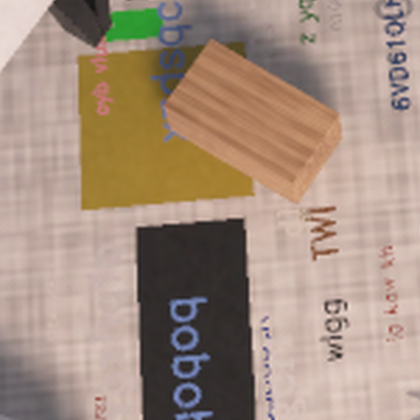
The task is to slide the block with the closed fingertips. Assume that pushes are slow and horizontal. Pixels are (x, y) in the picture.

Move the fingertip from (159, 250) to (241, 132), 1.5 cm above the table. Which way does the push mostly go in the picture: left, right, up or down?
up

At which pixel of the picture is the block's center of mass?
(254, 121)

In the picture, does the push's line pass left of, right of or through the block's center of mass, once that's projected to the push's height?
Through it

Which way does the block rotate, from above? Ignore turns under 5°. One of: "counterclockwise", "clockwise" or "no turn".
no turn
